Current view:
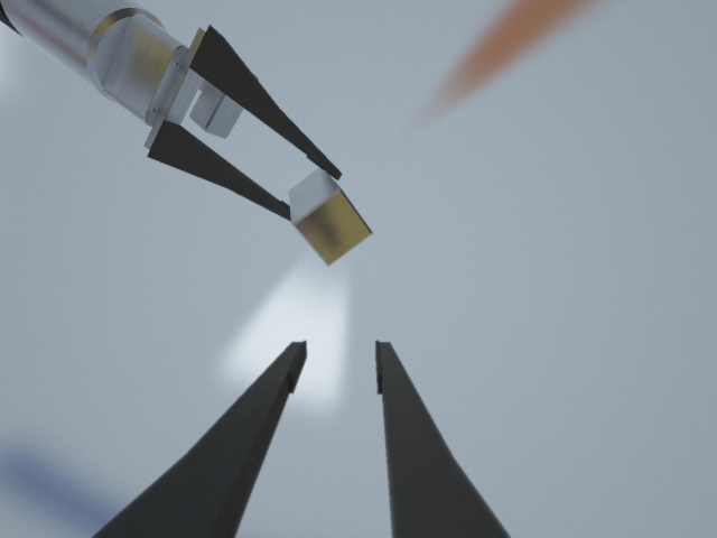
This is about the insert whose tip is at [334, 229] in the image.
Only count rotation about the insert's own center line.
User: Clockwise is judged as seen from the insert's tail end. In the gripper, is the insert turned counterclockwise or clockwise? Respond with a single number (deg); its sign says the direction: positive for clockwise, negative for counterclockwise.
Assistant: -19
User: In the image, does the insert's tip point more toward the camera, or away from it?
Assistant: Toward
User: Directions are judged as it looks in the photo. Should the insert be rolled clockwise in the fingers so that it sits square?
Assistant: No
